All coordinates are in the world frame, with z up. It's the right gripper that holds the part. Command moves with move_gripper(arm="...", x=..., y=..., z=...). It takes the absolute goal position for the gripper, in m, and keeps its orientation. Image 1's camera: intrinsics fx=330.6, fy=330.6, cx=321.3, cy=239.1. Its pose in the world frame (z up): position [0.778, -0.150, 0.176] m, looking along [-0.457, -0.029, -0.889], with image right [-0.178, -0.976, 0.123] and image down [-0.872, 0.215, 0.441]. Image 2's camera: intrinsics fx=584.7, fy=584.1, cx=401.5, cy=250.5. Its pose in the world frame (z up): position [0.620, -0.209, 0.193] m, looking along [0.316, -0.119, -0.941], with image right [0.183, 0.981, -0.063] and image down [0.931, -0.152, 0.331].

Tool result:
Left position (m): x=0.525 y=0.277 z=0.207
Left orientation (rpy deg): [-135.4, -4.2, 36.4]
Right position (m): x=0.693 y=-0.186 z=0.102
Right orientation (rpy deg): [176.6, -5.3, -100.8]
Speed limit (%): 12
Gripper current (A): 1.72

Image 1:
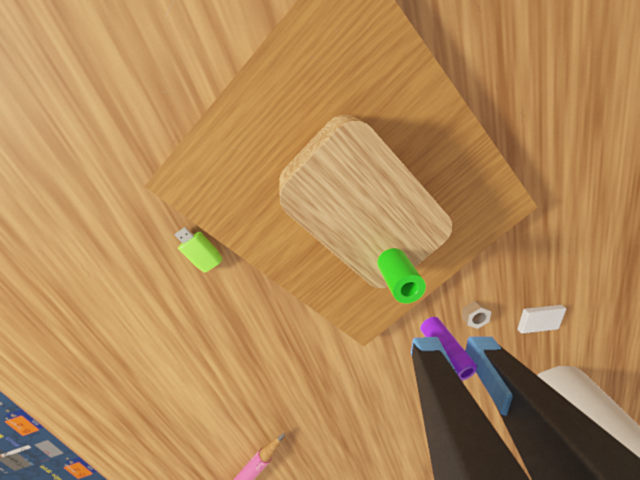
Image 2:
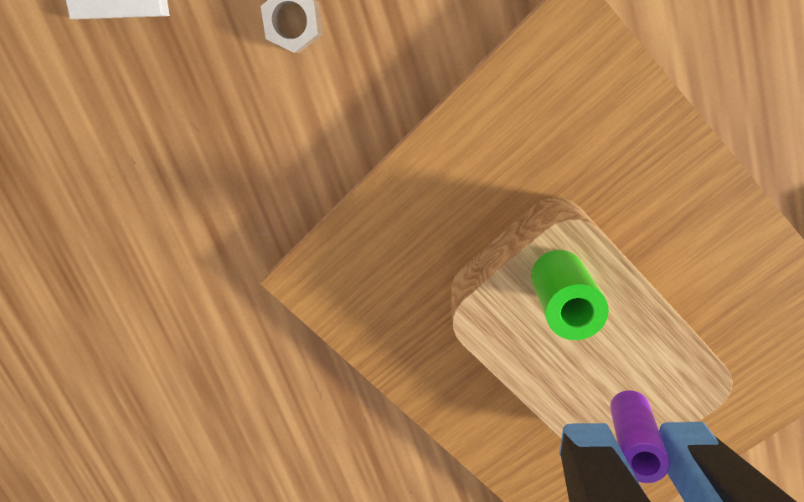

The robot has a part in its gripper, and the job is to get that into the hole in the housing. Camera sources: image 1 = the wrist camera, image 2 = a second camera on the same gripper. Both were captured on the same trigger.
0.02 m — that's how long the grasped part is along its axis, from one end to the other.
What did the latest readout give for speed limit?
12%
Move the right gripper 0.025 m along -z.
move_gripper(arm="right", x=0.693, y=-0.186, z=0.077)
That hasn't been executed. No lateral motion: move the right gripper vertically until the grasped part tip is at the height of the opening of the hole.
move_gripper(arm="right", x=0.693, y=-0.186, z=0.072)
